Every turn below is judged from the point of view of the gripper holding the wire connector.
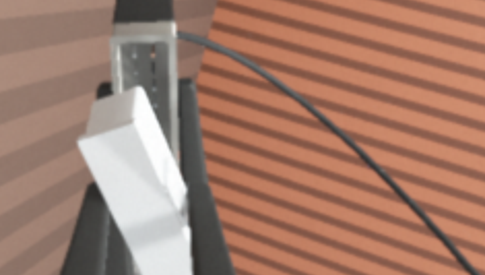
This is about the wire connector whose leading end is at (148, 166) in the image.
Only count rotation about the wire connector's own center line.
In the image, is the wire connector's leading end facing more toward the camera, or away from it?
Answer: away
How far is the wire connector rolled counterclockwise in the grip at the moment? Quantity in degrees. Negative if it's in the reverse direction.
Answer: +21.8
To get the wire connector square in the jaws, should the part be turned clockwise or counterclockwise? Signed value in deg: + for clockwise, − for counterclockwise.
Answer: +21.8
